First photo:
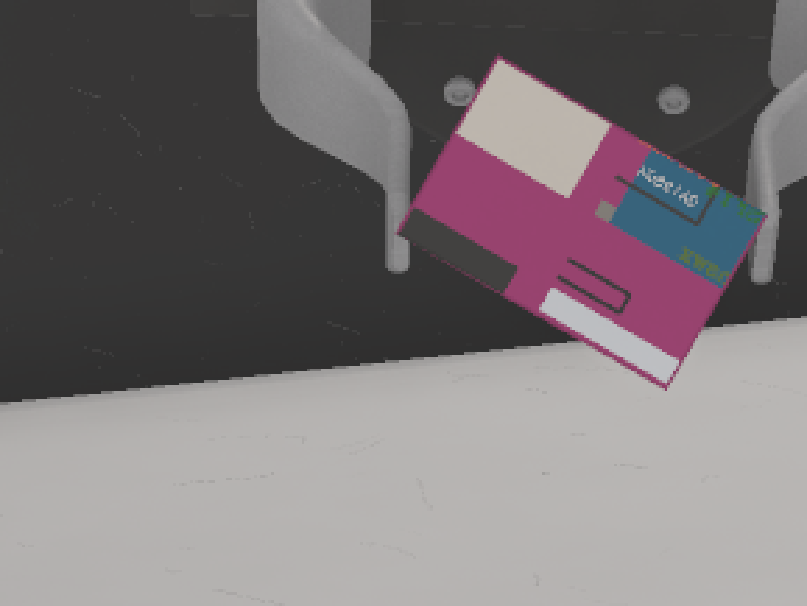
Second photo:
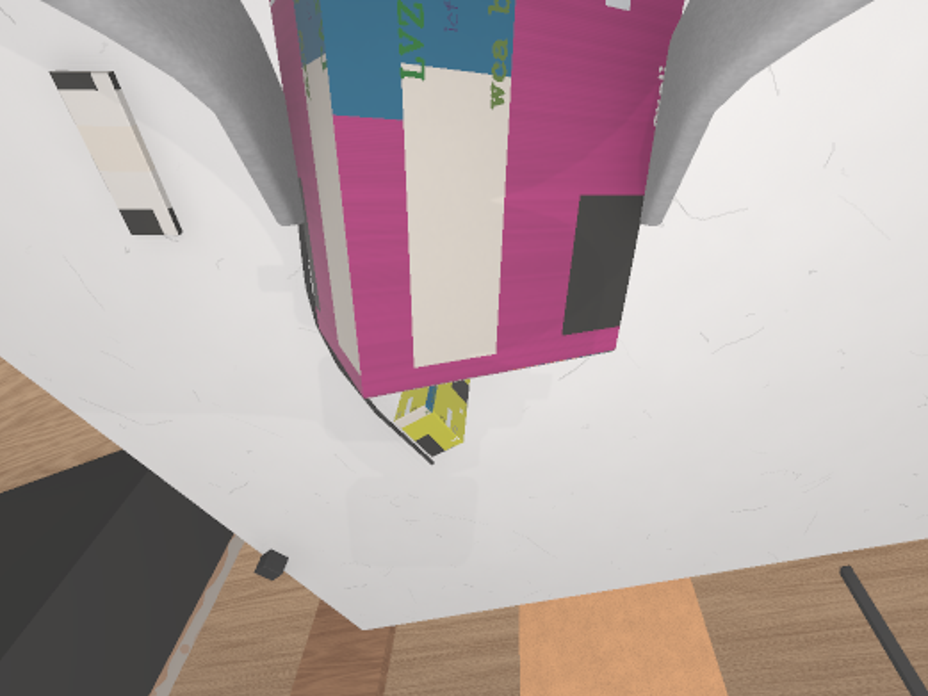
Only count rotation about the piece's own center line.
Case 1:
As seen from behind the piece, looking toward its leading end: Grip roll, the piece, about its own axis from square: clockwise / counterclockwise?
Counterclockwise
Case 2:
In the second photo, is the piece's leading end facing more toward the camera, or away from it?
Away
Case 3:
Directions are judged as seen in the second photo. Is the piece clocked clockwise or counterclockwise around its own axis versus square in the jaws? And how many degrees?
28° counterclockwise
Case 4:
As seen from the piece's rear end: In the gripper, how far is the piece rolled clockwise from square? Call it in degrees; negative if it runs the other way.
-28
